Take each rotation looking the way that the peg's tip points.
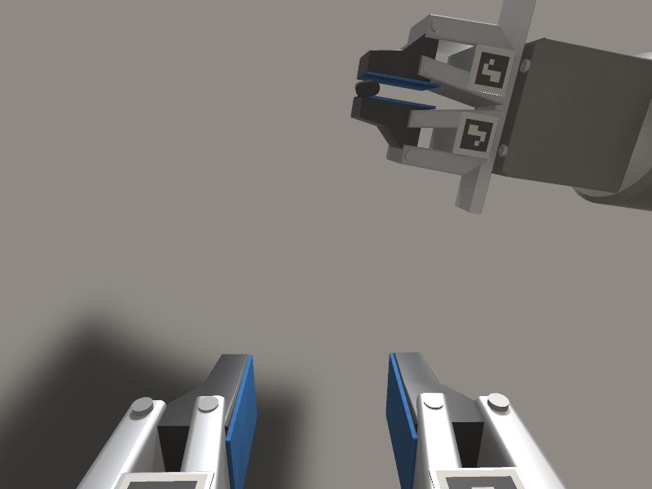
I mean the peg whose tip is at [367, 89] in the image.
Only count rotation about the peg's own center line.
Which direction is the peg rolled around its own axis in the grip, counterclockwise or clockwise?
Clockwise
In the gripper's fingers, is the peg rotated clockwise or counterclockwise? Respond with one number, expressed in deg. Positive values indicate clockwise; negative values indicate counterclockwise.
18.1
